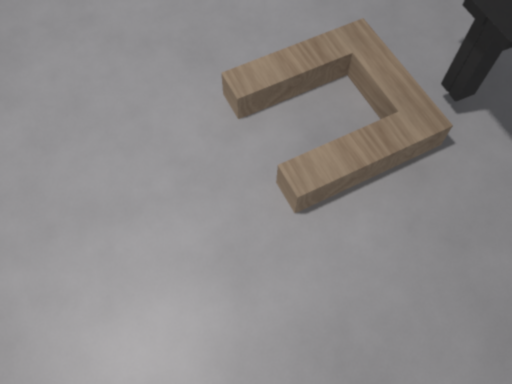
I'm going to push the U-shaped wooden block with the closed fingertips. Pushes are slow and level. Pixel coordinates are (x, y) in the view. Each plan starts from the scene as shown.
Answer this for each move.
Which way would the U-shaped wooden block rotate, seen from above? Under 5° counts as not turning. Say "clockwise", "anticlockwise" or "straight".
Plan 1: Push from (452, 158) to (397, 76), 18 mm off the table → anticlockwise
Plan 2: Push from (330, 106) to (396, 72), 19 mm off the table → straight
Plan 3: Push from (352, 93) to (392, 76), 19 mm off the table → straight
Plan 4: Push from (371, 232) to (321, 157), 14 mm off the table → clockwise
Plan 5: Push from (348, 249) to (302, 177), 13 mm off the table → clockwise
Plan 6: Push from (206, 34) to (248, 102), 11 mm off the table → anticlockwise
